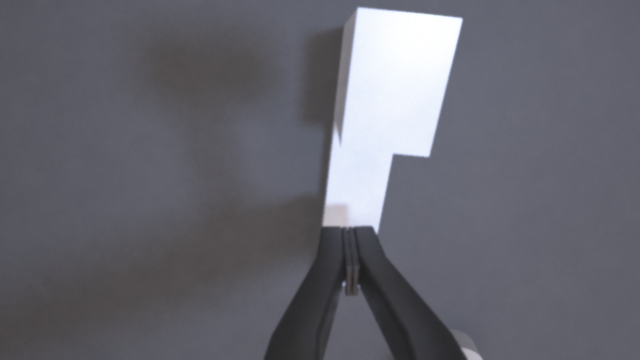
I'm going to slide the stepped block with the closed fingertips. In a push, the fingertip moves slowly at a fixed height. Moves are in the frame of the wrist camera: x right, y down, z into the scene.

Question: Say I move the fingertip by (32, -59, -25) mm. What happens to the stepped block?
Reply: It slides, and turns counterclockwise by about 5° (seen from above).

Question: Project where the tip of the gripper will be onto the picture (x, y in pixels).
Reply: (435, 96)

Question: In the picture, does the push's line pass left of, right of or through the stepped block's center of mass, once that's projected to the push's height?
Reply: Right of it
